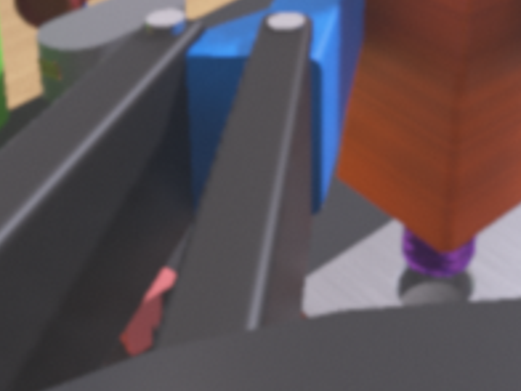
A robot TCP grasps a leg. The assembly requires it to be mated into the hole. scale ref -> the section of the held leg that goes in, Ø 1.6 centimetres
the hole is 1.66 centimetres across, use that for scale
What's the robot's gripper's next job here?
Tilt the leg's back end 2 degrees left, pivoting on its tip. Shift the leg 4.4 mm away from the camera. Then slide it straight in.

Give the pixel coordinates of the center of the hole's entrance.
[434, 282]

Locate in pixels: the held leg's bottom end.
[437, 251]

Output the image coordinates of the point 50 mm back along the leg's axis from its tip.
[457, 34]

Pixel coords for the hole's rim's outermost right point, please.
[472, 283]

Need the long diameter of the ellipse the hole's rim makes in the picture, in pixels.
75 px

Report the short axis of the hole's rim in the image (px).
57 px

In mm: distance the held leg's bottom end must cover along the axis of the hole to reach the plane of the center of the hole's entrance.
11.9 mm

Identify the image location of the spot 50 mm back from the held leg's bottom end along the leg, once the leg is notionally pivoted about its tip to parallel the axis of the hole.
[447, 35]

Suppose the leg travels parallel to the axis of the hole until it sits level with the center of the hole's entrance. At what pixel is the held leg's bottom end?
[435, 298]

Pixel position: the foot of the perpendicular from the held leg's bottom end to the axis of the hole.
[436, 236]
